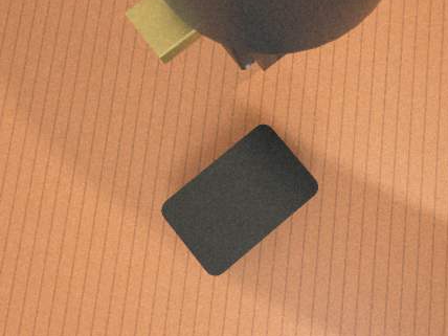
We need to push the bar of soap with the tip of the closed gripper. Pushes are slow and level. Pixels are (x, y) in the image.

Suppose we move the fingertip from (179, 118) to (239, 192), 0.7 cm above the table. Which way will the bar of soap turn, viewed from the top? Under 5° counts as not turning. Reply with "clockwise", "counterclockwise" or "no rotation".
no rotation
